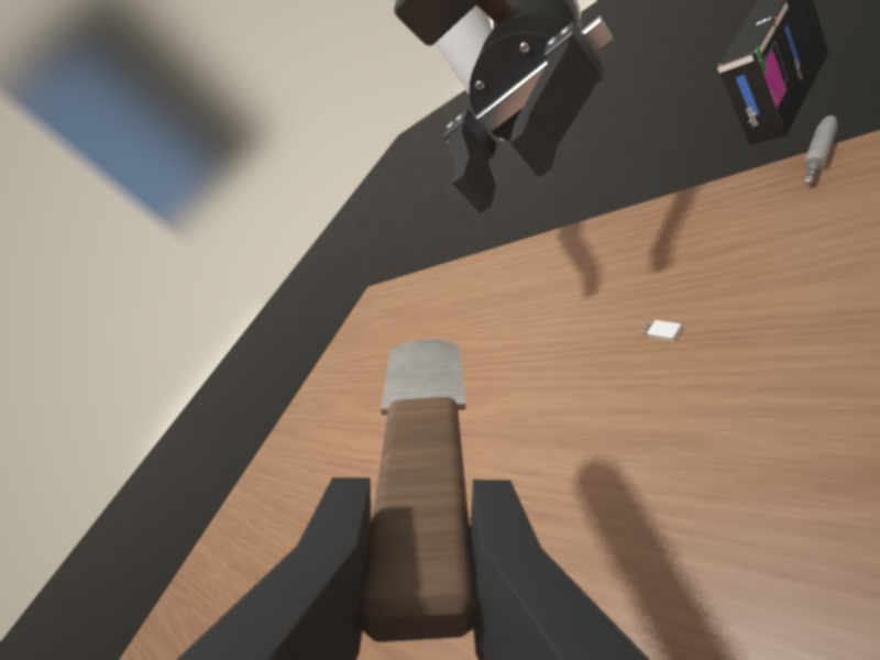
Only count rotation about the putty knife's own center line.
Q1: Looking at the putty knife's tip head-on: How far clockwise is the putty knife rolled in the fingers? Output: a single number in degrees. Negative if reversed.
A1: 6
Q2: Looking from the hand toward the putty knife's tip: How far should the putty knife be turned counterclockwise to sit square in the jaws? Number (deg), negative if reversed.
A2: -6
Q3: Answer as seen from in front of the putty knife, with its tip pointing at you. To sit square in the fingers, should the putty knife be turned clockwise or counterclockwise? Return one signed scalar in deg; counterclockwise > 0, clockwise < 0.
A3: 6
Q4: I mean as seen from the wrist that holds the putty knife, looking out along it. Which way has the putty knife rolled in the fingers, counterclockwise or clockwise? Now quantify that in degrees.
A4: 6 degrees counterclockwise
